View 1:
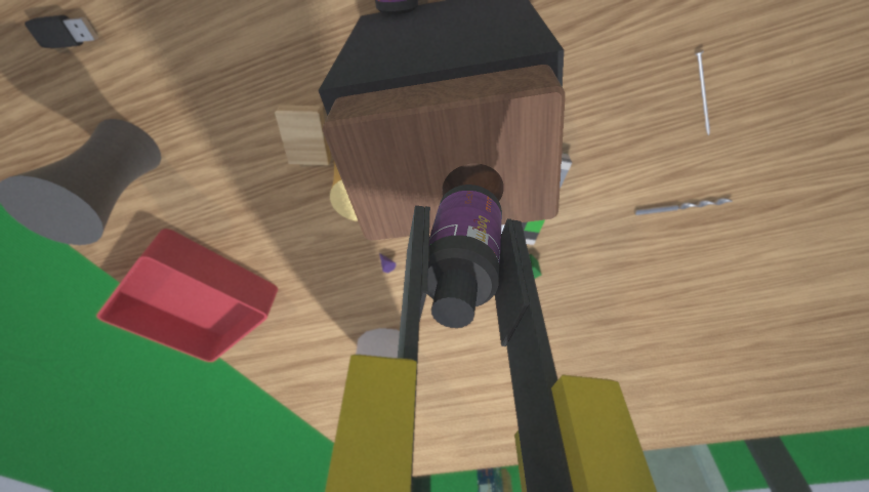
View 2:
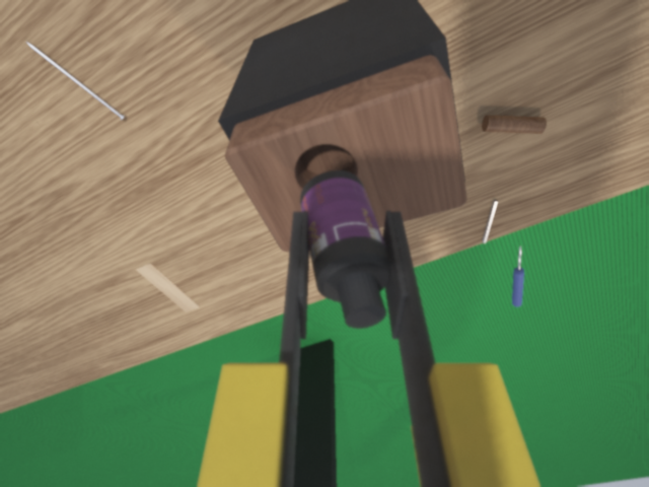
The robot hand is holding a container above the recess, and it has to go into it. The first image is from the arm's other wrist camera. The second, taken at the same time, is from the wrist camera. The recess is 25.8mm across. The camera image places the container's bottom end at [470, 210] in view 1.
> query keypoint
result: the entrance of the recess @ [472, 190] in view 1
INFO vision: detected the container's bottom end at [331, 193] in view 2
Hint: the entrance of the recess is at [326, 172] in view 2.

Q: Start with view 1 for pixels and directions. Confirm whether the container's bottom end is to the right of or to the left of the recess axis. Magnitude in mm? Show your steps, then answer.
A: Leading end at [470, 210], recess at [472, 190]
Gap along the axis ≈ 14.1 mm
Pushed straight in, it lands at [468, 189]
Its miss has a component of 4.2 px to the left
Scale that way ≈ 2.41 px/mm
Offset = 4.2 / 2.41 = 1.7 mm
Answer: Left, 1.7 mm
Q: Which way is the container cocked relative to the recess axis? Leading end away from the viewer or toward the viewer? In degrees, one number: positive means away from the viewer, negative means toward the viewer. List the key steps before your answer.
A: Leading end at [470, 210]
50 mm back along its center line: [454, 300]
If it were straight, that would be at [479, 314]
The difference has a component of 13.9 px toward the viewer
At about 2.12 px/mm, that's 13.9 / 2.12 = 6.6 mm
Its back end leans asin(6.6 / 50) = 8° that way, so its leading end points away from the viewer
Answer: +8
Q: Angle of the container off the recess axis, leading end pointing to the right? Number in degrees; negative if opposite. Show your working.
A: Leading end at [470, 210]
50 mm back along its center line: [454, 300]
If it were straight, that would be at [479, 314]
The difference has a component of 22.9 px to the left
At about 3.41 px/mm, that's 22.9 / 3.41 = 6.7 mm
Its back end leans asin(6.7 / 50) = 8° that way, so its leading end points to the right
Answer: +8
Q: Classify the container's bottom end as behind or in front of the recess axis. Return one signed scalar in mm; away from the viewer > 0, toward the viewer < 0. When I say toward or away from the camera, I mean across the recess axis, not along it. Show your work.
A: View 1: leading end at [470, 210], recess at [472, 190]
View 2: leading end at [331, 193], recess at [326, 172]
Let g be the gap along the axis, d the offset away from view 1's camera, and s the offset to the right in view 1
s ≈ -1.8 mm
In view 1 it looks 7.6 mm out along the axis: 0.58 g + 0.81 d + 0.01 s = 7.6
In view 2 it looks 7.8 mm out along the axis: 0.54 g - 0.8 d + 0.26 s = 7.8
Solving: g = 14.2 mm, d = -0.8 mm
Answer: -0.8
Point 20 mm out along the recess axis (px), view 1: [475, 221]
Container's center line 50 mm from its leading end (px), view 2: [361, 302]
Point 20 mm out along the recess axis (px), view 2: [326, 202]
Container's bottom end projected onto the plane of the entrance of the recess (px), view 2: [330, 172]
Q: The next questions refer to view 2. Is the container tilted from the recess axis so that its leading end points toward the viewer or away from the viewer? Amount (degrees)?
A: Toward, 5°
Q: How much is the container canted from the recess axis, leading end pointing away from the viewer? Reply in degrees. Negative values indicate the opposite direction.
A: -5
